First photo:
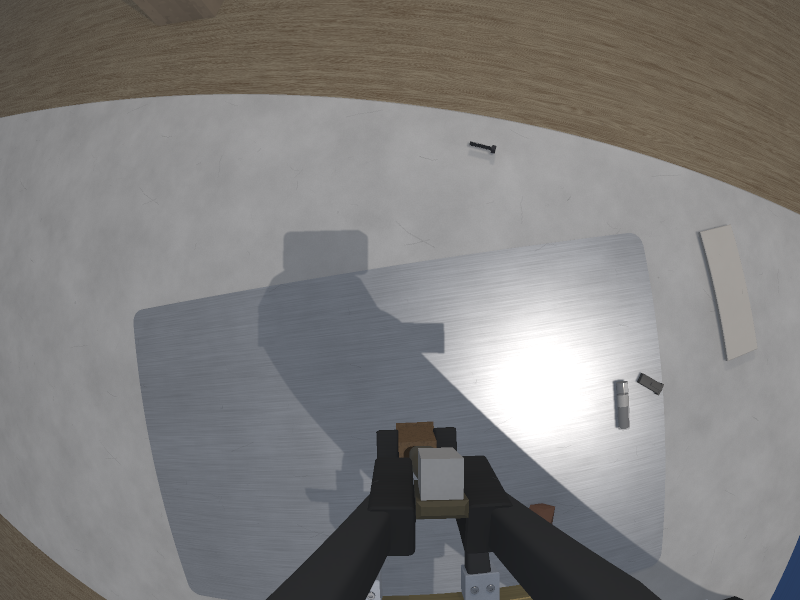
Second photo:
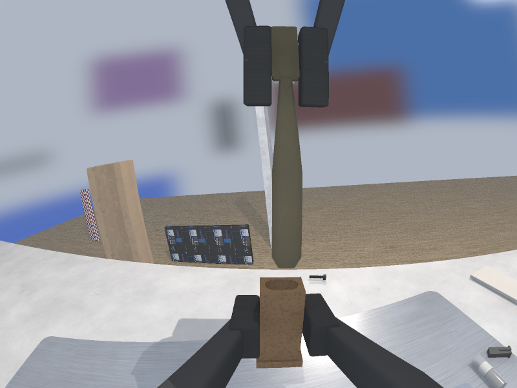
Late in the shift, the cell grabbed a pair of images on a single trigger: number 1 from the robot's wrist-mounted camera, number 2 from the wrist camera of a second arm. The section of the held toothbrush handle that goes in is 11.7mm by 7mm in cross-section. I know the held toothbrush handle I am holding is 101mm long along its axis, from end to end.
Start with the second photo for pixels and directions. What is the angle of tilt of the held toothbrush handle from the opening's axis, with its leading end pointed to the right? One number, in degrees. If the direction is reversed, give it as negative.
1

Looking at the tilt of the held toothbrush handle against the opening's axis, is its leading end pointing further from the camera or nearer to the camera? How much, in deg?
8° nearer

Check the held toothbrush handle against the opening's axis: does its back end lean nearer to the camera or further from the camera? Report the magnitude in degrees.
8° further

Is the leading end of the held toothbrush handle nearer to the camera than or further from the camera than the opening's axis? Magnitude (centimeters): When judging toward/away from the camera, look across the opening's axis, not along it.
0.29 cm further

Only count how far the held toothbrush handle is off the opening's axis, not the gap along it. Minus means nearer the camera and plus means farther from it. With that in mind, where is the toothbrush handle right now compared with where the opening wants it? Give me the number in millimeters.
+2.9 mm

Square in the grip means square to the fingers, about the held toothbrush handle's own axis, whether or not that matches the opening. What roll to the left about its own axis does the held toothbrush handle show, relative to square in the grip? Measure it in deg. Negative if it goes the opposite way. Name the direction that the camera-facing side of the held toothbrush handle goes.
0

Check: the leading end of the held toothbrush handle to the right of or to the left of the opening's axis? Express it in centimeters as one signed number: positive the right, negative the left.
0.16

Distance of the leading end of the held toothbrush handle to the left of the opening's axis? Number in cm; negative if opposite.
-0.16
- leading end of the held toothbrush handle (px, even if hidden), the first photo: (422, 452)
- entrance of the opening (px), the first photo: (417, 454)
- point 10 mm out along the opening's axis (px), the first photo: (418, 460)
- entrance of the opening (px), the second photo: (281, 284)
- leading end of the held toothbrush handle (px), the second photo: (286, 266)
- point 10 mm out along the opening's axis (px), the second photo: (282, 261)
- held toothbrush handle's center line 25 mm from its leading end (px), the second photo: (287, 204)
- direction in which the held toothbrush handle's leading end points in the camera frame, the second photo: [0.00, 1.00, 0.03]
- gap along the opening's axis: 0.66 cm
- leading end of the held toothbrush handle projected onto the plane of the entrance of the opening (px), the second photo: (285, 281)
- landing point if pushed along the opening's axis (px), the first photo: (421, 448)
